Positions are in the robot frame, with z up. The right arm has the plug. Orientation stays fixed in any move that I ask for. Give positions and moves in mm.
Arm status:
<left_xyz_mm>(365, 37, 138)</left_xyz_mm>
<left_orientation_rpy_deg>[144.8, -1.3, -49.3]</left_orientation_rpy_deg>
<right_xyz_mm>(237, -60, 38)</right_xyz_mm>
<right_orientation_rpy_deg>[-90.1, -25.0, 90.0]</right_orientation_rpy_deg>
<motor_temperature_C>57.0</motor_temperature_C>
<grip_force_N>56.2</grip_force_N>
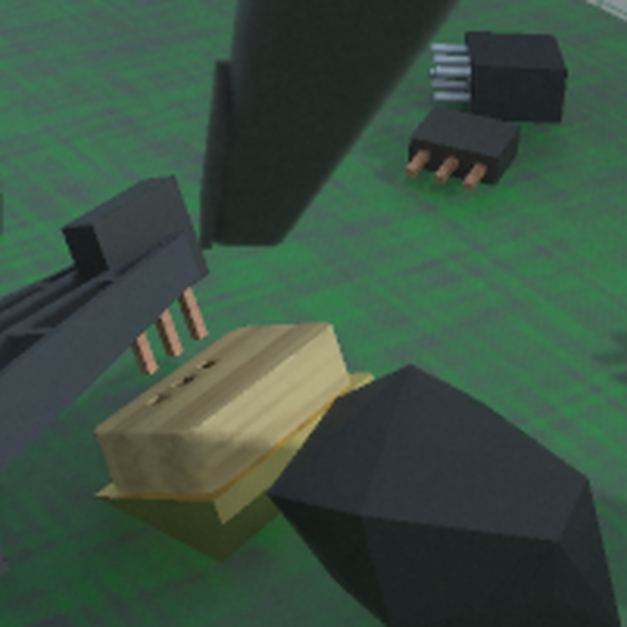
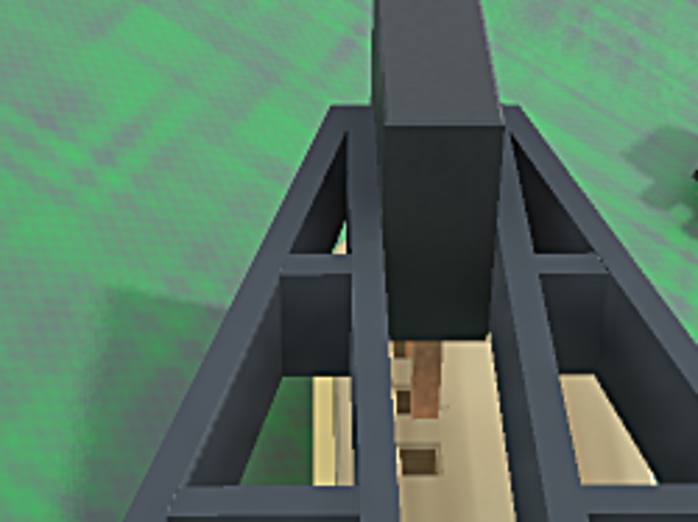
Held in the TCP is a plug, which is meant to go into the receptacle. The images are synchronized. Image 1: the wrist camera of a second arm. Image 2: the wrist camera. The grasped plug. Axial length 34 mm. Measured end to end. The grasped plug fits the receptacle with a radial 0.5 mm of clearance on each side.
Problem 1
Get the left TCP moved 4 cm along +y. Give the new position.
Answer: (365, 77, 138)
